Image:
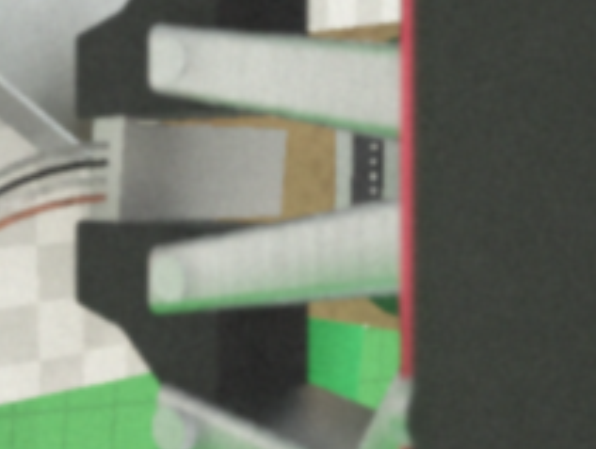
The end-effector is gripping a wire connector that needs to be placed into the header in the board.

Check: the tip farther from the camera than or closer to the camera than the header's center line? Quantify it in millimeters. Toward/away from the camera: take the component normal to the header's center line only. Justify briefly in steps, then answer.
Tip at [270, 171], header at [367, 168]
Gap along the axis ≈ 15.0 mm
Pushed straight in, it lands at [342, 171]
Its miss has a component of 24.9 px farther from the camera
Scale that way ≈ 6.43 px/mm
Offset = 24.9 / 6.43 = 3.9 mm
Answer: 3.9 mm farther
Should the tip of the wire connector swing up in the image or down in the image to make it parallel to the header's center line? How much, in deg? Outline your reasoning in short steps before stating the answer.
Tip at [270, 171]
20 mm back along its center line: [159, 171]
If it were straight, that would be at [159, 171]
The difference has a component of 0.0 px down in the image
At about 8.43 px/mm, that's 0.0 / 8.43 = 0.0 mm
Its back end leans asin(0.0 / 20) = 0° that way
Answer: 0°
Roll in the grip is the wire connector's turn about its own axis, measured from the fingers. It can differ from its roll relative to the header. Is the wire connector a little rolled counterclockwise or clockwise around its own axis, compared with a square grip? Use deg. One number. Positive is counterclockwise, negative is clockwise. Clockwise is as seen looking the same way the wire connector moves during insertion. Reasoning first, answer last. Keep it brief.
Across its tip, its midline runs from [267, 213] to [273, 129]
Square in the fingers, that would run from [270, 213] to [270, 128]
So it's rolled about 5° clockwise
Answer: -5
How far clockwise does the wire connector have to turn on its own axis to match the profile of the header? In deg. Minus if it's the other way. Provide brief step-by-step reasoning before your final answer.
Across its tip, its midline runs from [267, 213] to [273, 129]
Matched to the header, that would run from [270, 213] to [271, 128]
So it's rolled about 4° clockwise
Answer: -4
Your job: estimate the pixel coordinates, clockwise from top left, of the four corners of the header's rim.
[351, 126], [384, 125], [383, 212], [350, 210]
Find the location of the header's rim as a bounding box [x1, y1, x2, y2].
[350, 125, 384, 212]
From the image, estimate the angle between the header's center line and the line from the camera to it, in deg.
34
